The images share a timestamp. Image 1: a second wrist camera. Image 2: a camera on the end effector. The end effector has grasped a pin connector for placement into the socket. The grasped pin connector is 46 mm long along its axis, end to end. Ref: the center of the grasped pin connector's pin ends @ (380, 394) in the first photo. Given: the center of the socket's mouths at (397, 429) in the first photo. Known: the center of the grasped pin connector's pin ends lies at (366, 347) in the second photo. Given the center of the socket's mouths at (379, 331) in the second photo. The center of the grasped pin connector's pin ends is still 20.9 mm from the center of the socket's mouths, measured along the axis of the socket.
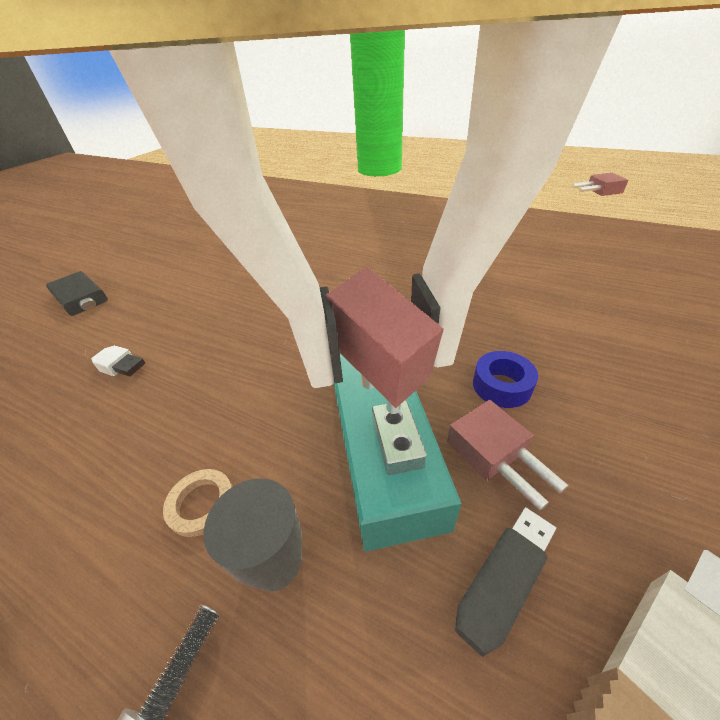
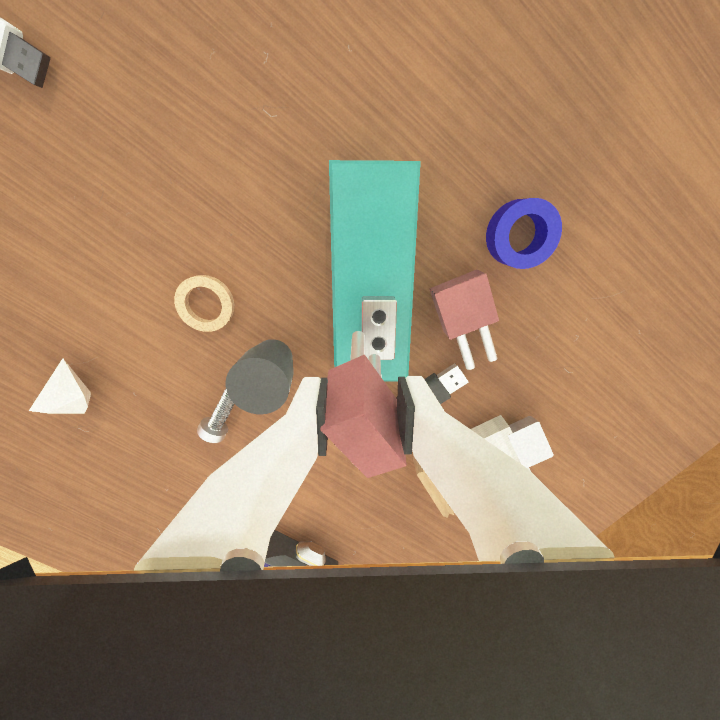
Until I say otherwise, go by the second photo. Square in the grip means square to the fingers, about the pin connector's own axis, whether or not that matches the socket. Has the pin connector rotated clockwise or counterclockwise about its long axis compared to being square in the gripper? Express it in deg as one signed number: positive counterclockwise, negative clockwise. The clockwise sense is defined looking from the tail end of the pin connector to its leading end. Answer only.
31
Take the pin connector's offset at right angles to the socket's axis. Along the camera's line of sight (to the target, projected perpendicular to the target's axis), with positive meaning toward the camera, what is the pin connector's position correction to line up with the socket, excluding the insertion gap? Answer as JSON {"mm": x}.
{"mm": -1.2}
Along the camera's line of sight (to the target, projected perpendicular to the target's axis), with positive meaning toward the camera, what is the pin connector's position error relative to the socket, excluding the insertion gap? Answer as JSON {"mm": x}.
{"mm": 1.2}
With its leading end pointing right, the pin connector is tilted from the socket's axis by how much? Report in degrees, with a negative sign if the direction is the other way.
5
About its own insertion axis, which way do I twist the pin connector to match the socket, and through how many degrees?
Clockwise, through 30 degrees.
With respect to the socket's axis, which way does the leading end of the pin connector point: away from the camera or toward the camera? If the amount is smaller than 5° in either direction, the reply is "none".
toward
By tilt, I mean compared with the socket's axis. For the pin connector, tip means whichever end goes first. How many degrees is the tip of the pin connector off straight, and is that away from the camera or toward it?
17°, toward the camera
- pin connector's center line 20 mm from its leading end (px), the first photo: (381, 366)
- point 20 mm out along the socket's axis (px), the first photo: (398, 393)
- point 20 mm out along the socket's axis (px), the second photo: (382, 347)
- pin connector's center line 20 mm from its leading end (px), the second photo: (366, 384)
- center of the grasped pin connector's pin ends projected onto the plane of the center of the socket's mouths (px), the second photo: (364, 331)
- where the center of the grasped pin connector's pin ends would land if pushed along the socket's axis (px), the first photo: (381, 431)
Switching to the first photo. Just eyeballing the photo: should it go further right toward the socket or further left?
It should go further right.
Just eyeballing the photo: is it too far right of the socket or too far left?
It's too far left.
